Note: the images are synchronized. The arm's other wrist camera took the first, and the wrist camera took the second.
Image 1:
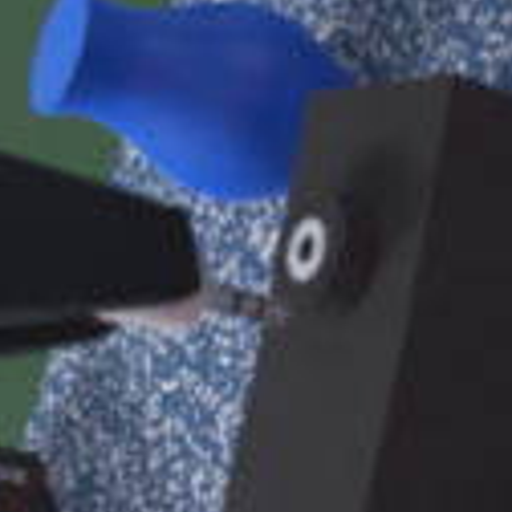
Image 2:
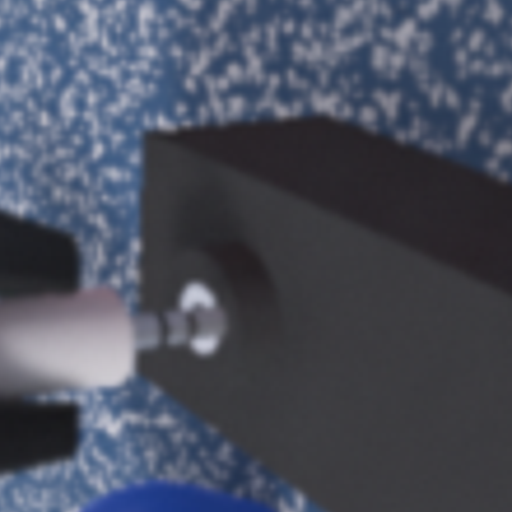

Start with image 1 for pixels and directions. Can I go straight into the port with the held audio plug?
Not yet. Tilt the held audio plug's rear end 2.4 degrees to the far side, pivoting on its leading end. Move the held audio plug 8.6 mm toward the top of the picture and 4.0 mm to the far side. Then guide it straight in.
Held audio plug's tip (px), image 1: [285, 314]
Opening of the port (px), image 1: [306, 249]
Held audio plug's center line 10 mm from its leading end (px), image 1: [217, 298]
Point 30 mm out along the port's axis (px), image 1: [93, 193]
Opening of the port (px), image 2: [199, 318]
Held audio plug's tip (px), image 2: [221, 320]
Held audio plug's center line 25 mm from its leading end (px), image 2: [12, 348]
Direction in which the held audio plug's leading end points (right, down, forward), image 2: [0.91, -0.15, 0.39]
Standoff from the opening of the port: 3.1 mm
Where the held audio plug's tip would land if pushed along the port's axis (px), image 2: [244, 316]
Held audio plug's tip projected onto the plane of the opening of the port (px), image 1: [306, 318]
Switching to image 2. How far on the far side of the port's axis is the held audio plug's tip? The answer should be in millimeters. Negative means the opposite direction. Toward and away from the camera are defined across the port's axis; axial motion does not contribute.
-9.4
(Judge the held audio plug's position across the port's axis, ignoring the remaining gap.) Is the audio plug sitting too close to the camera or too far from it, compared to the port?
Too close
